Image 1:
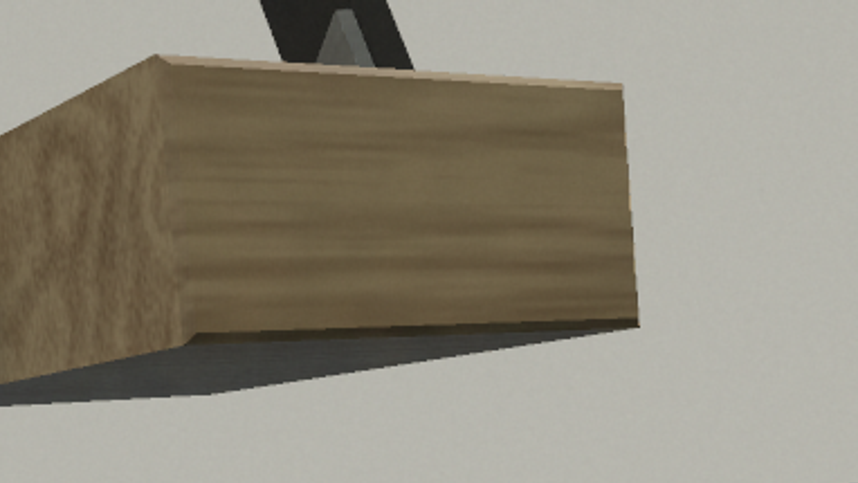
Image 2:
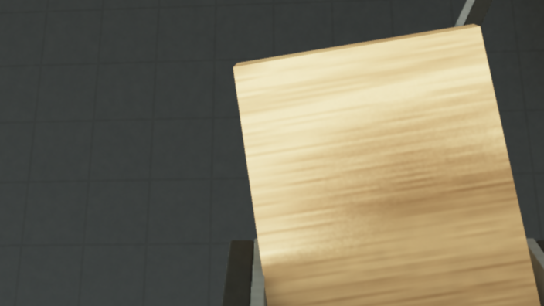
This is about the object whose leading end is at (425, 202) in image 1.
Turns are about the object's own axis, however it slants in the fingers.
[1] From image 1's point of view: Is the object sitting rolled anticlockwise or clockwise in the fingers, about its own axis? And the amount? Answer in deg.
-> clockwise, 4°
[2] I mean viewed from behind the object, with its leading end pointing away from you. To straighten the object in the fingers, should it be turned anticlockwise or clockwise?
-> clockwise
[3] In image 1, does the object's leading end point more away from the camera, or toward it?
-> toward
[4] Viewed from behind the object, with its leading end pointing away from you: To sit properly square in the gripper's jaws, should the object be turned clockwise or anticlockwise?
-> clockwise
